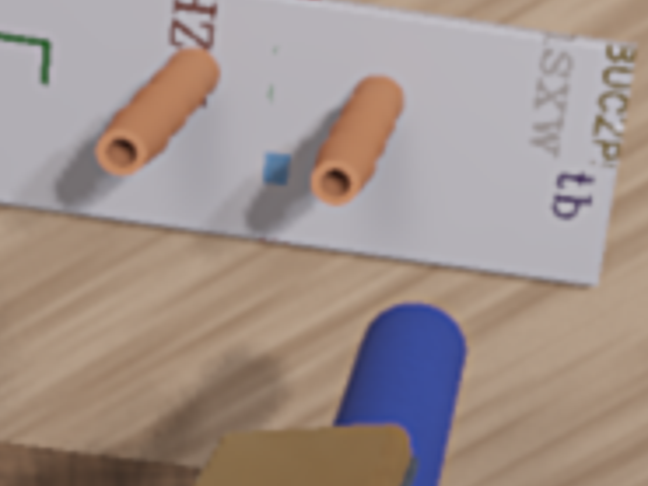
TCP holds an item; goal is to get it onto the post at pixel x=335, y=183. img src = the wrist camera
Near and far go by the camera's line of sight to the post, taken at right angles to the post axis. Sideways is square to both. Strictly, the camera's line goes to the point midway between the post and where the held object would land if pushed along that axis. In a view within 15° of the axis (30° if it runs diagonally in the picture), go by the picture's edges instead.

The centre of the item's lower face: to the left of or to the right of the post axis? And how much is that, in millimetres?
Right, 12 mm

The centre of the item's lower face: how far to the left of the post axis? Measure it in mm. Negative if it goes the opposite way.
-12

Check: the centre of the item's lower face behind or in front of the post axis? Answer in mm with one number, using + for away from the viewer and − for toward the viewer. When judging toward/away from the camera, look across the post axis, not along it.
0
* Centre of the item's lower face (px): [414, 348]
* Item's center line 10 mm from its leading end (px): [397, 410]
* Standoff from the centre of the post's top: 26 mm
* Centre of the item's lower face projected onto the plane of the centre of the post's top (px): [450, 229]
